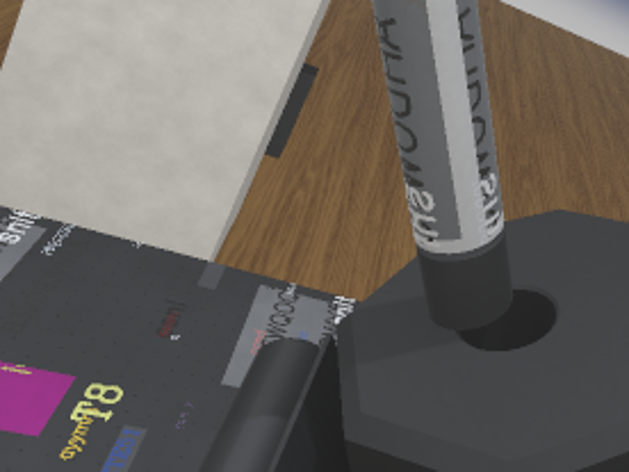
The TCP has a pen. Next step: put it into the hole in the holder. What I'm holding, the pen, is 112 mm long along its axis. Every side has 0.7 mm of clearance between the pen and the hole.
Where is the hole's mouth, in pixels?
[507, 315]
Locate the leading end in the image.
[471, 307]
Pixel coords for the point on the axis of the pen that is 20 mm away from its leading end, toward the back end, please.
[449, 157]
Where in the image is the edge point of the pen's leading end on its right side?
[505, 301]
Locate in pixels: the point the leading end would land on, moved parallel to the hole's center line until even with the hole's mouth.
[472, 310]
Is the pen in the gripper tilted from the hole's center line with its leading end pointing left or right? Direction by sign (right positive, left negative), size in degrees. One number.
1
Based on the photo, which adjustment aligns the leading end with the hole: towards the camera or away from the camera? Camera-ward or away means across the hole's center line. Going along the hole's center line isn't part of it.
towards
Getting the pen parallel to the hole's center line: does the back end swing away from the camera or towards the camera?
away
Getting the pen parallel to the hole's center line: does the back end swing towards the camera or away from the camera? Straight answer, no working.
away
